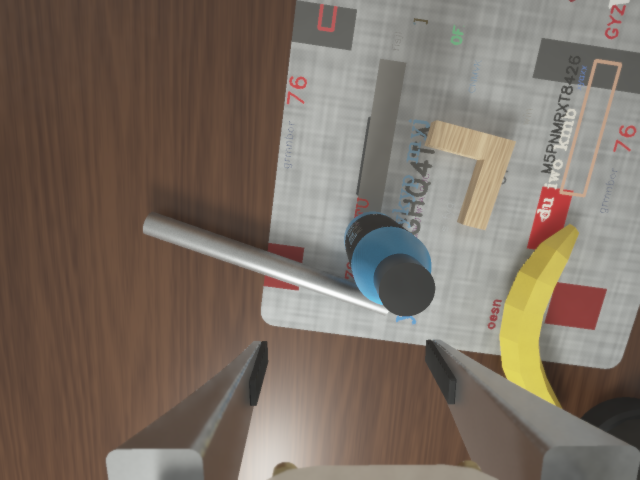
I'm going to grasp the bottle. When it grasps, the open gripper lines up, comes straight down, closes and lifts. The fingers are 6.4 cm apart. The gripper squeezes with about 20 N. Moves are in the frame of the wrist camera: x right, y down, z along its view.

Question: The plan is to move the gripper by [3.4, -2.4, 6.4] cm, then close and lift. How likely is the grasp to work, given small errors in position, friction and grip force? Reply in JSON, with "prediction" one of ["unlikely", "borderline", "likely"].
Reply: {"prediction": "likely"}
